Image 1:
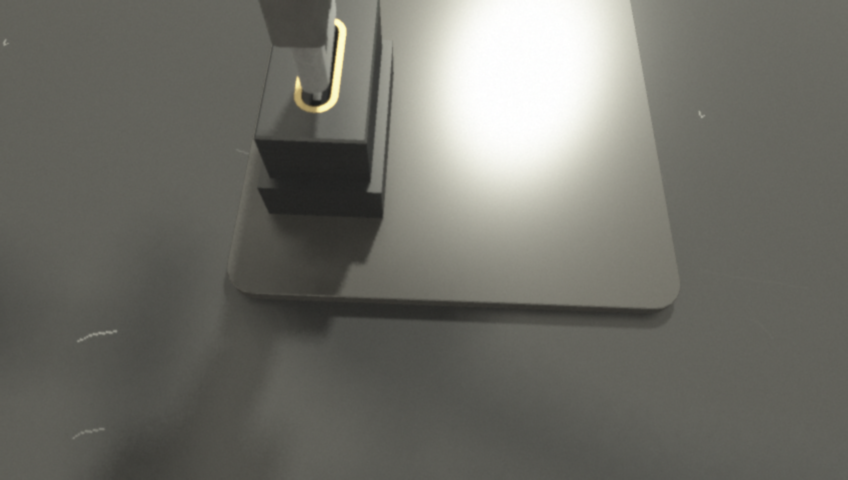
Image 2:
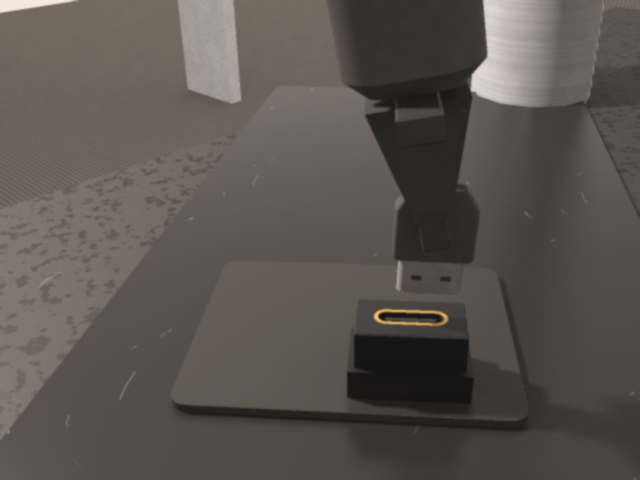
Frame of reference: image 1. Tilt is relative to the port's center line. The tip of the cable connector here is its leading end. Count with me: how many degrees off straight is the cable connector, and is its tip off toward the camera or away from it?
2 degrees, away from the camera.

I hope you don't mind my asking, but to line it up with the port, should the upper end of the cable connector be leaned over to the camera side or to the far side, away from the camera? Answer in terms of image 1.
Far side

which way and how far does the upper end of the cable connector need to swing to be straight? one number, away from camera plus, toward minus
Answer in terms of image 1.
+2°

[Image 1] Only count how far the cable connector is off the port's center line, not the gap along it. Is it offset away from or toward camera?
Toward
